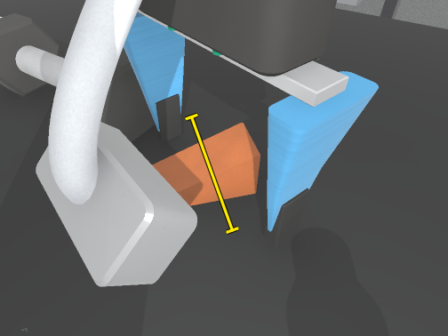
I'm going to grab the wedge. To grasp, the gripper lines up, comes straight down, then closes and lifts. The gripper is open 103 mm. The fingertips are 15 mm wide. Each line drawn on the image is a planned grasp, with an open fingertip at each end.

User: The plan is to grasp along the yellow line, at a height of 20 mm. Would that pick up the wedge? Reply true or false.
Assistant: true
